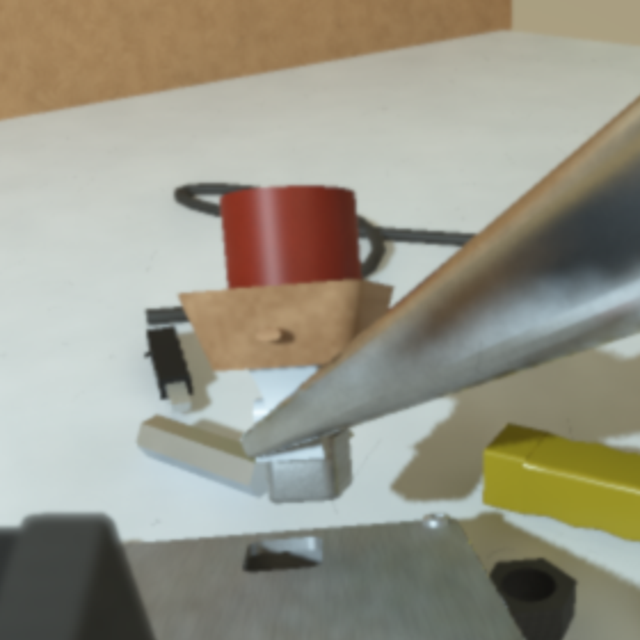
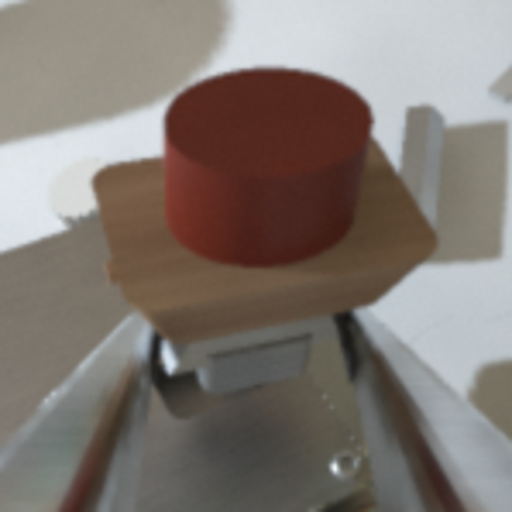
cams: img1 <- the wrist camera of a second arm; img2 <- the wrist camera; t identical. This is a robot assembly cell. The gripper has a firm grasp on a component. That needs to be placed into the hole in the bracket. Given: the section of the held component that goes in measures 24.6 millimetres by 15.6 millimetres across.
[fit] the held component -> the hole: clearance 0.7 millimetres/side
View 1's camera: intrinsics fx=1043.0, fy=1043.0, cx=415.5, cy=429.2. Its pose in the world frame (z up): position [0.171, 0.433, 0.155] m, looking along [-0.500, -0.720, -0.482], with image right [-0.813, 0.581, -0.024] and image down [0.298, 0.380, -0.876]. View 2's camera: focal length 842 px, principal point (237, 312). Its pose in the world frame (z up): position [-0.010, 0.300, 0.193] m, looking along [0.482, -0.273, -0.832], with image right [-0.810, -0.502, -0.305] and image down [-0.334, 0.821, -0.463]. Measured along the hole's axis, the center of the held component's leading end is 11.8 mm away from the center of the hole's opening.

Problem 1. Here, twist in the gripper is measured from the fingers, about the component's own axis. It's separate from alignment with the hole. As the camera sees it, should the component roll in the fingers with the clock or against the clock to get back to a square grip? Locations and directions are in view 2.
with the clock
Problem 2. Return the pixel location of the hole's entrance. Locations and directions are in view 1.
(283, 553)
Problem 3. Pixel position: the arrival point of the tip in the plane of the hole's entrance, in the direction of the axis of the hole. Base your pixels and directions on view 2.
(247, 387)
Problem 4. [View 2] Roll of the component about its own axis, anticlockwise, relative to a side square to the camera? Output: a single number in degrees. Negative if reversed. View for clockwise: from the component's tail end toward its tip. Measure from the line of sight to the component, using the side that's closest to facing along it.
+21
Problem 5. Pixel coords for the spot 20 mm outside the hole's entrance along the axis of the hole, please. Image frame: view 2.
(207, 324)
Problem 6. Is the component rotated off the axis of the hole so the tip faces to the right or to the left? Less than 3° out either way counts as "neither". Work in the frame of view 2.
neither
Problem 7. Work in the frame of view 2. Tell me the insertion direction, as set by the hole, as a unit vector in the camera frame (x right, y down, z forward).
[0.00, 0.62, 0.78]
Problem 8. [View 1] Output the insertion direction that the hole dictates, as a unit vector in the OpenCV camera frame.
[0.06, 0.99, 0.15]
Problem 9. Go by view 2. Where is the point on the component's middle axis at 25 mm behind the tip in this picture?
(254, 284)
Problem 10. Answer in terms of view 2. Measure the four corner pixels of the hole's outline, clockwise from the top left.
(145, 369), (241, 330), (274, 381), (175, 424)
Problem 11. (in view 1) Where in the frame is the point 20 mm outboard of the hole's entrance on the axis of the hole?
(276, 465)
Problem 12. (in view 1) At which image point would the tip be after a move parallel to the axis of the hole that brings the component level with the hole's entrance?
(316, 543)
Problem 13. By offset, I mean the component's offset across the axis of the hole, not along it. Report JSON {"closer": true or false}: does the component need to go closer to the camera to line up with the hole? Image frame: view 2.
{"closer": false}
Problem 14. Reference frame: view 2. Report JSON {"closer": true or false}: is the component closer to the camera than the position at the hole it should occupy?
{"closer": true}
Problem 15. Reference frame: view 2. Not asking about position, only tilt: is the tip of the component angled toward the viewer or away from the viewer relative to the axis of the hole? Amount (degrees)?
2° toward
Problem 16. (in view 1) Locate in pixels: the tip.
(312, 493)
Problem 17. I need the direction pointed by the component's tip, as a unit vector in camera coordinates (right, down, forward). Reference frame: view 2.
[-0.04, 0.65, 0.76]
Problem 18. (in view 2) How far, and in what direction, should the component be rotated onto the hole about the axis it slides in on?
11 degrees counterclockwise
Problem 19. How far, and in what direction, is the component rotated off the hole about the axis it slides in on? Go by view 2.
11 degrees clockwise
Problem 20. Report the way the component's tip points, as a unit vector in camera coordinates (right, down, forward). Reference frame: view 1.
[0.07, 0.99, 0.10]
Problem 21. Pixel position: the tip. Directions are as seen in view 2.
(248, 358)
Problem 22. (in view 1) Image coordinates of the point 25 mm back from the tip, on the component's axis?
(303, 383)
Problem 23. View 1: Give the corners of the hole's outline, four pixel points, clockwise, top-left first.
(248, 542), (322, 536), (322, 566), (240, 573)
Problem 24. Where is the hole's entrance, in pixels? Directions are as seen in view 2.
(209, 375)
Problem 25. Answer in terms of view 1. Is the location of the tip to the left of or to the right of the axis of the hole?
right
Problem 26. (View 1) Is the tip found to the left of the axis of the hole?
no
